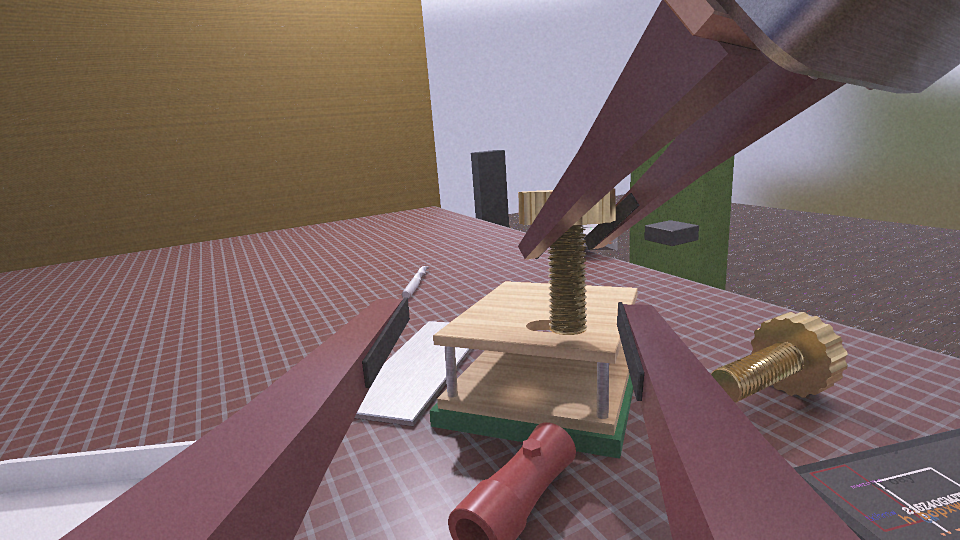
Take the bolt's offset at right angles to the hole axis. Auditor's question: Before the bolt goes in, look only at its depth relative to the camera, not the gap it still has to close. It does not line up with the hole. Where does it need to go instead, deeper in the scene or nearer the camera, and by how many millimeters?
Deeper in the scene, 22 mm

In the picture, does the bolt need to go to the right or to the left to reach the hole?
It needs to go to the left.

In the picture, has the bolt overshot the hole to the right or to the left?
It has overshot to the right.

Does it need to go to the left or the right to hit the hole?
left

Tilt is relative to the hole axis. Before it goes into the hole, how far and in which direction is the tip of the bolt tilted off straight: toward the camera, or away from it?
3° toward the camera
